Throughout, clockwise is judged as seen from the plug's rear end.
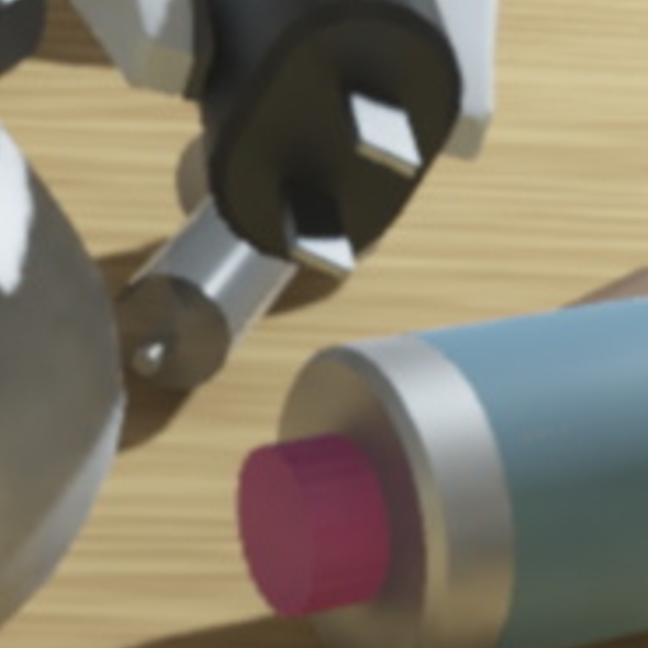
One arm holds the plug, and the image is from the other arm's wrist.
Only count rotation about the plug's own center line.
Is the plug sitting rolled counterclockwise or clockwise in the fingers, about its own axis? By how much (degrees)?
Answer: counterclockwise, 14°
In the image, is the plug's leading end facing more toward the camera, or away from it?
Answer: toward
